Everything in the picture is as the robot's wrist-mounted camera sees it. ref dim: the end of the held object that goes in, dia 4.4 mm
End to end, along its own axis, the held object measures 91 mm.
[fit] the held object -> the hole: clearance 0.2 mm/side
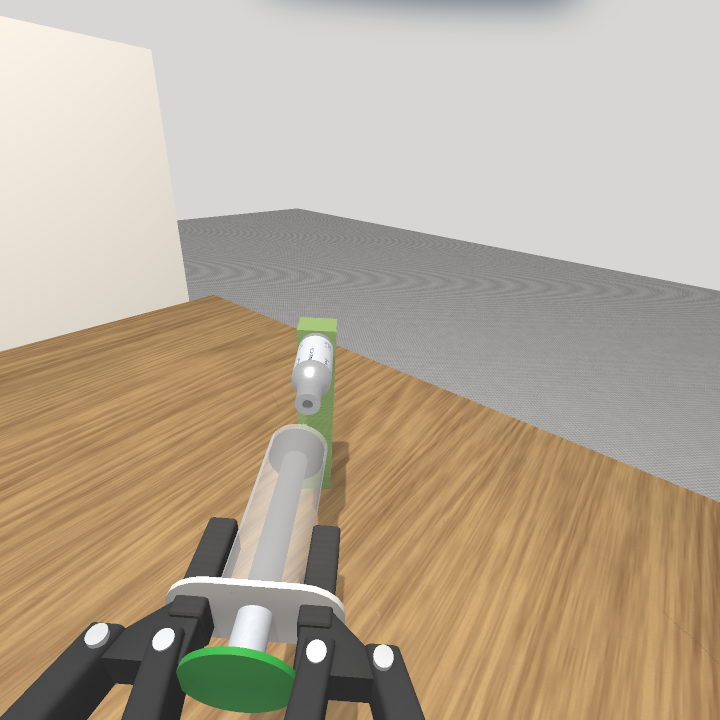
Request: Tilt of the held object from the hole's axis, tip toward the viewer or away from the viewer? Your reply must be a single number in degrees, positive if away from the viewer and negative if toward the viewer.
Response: -1
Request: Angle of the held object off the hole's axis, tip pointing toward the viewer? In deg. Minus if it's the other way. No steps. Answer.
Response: +1
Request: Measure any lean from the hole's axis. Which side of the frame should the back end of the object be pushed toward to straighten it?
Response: Right
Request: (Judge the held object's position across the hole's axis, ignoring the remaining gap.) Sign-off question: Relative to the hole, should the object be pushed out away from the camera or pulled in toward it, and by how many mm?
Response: In toward the camera, 3.3 mm
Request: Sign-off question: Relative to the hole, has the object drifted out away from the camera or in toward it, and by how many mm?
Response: Out away from the camera, 3.3 mm
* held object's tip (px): (304, 427)
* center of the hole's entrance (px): (307, 404)
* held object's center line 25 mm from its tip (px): (293, 469)
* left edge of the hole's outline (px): (302, 403)
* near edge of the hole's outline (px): (308, 400)
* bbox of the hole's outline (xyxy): [302, 400, 312, 408]
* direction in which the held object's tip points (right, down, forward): [0.04, -0.48, 0.87]
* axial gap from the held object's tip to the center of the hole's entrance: 12.0 mm
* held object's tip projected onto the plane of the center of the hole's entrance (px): (306, 410)
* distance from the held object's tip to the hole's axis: 3.3 mm
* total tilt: 4 deg
